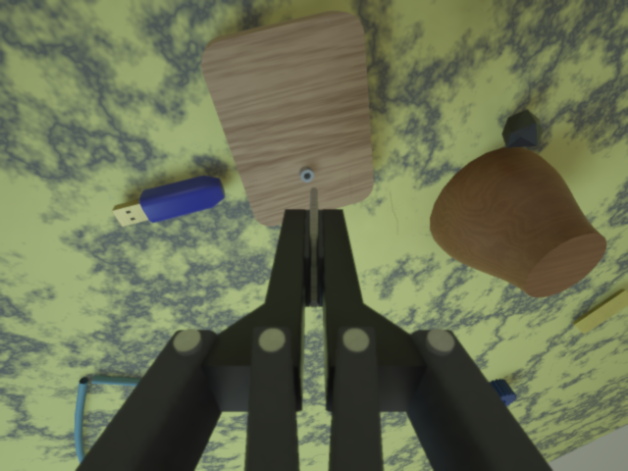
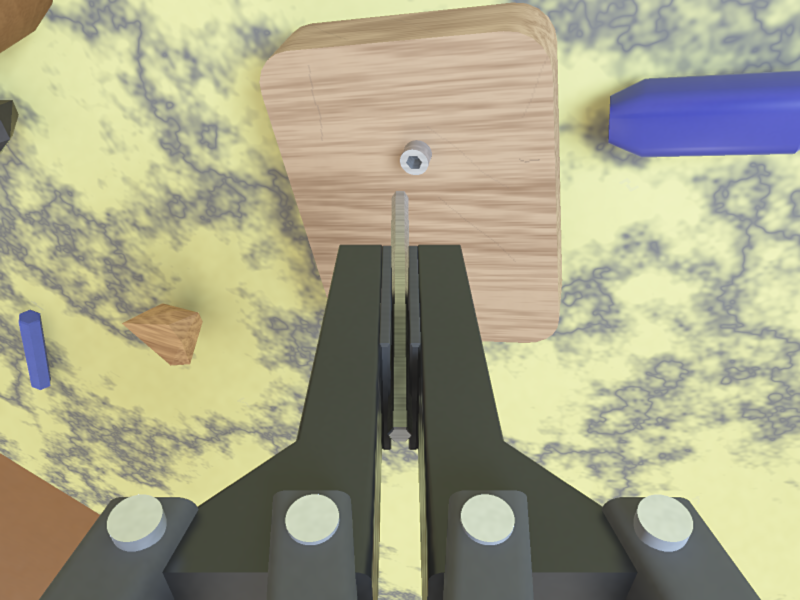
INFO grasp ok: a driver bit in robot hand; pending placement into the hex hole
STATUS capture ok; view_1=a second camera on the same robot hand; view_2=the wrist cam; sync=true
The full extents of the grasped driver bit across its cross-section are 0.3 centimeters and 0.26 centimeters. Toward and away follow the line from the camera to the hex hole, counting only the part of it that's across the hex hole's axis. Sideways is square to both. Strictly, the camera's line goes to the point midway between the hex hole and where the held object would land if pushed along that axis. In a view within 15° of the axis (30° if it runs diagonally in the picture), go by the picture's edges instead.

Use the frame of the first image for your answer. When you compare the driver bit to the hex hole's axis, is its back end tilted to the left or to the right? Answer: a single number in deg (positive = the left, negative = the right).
+13
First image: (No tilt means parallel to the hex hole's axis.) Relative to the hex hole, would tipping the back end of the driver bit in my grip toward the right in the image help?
Yes
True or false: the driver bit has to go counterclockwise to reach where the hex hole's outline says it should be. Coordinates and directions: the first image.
True.
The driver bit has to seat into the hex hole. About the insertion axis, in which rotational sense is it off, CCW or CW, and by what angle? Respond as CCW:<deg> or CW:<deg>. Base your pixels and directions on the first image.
CW:10
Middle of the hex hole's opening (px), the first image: (307, 176)
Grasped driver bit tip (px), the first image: (313, 190)
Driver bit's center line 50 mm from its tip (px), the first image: (313, 292)
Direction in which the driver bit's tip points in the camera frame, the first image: [0.00, -0.64, 0.77]
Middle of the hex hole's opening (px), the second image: (414, 162)
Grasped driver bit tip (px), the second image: (399, 196)
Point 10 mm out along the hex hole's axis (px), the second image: (402, 190)
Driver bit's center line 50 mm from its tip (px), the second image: (399, 410)
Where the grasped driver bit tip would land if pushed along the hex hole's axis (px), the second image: (414, 162)
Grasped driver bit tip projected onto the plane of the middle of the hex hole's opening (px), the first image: (307, 176)
